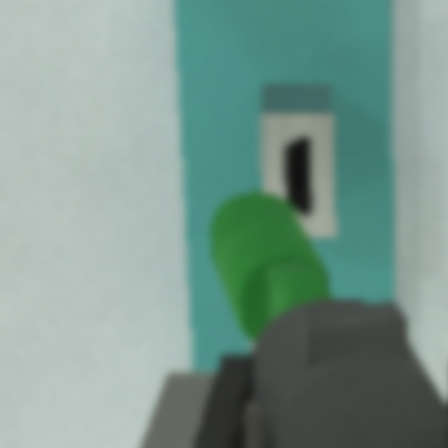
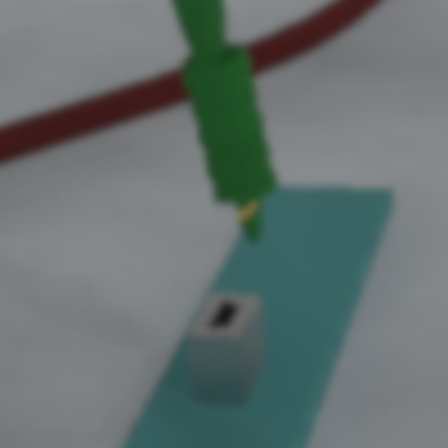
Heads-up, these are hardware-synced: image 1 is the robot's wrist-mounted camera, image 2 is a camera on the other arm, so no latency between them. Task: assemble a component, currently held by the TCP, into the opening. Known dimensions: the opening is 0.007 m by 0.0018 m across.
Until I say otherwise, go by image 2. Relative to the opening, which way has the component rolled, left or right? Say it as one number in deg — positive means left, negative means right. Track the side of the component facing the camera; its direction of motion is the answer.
0.0
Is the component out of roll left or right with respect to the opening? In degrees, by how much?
0.0°
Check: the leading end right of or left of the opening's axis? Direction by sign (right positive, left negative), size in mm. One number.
4
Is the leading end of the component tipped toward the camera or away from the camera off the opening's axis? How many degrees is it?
away, 1.4°
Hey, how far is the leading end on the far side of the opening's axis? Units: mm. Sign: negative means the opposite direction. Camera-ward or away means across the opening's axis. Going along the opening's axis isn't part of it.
-1
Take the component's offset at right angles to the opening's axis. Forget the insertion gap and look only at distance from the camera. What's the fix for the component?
Move it away from the camera.
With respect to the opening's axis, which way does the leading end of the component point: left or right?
right
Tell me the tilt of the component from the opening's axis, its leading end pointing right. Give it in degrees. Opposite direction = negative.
9.6
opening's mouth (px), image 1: (298, 176)
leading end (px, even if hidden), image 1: (245, 218)
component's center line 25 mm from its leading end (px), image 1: (290, 315)
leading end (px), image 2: (257, 236)
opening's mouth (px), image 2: (224, 314)
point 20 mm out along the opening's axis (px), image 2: (214, 154)
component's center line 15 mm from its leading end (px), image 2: (228, 117)
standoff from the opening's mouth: 10 mm
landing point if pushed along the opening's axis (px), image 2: (261, 316)
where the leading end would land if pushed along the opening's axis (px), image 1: (247, 177)
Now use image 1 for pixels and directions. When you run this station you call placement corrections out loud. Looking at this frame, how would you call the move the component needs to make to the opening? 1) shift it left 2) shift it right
2
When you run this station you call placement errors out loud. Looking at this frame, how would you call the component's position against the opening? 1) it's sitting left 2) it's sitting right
1
